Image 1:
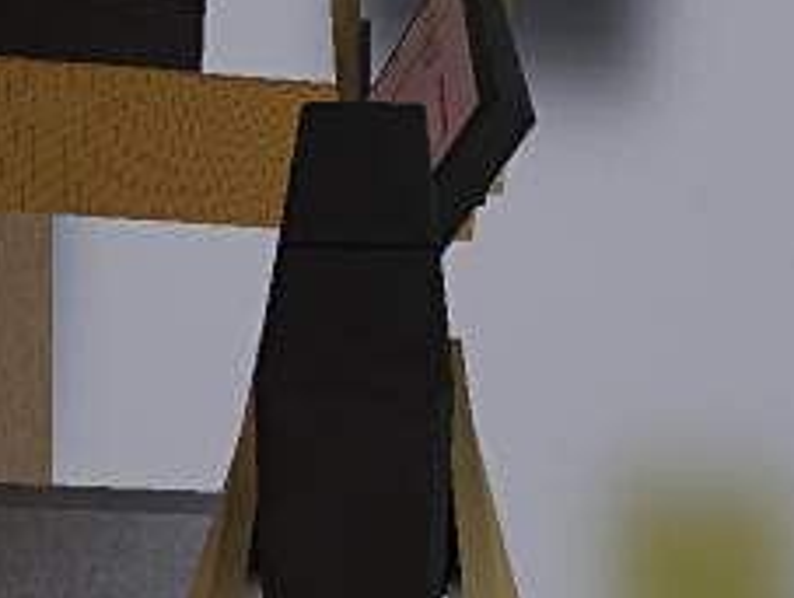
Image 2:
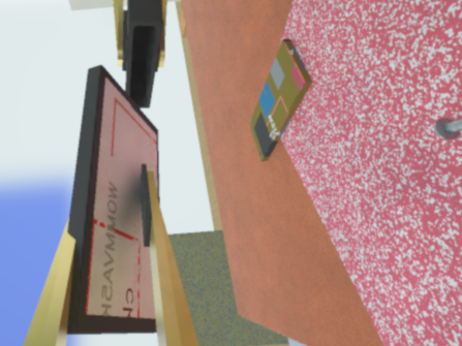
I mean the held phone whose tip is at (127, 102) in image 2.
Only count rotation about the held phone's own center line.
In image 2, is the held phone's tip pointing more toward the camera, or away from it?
away
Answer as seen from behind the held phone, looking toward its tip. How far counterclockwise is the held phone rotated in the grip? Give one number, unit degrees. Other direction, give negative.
+29
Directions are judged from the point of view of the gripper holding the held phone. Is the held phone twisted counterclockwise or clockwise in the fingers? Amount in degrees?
counterclockwise, 29°
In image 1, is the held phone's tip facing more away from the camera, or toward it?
toward
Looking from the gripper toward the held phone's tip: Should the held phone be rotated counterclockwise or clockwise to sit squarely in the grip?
clockwise
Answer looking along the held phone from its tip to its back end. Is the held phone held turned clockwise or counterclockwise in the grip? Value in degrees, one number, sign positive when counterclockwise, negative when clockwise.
-29
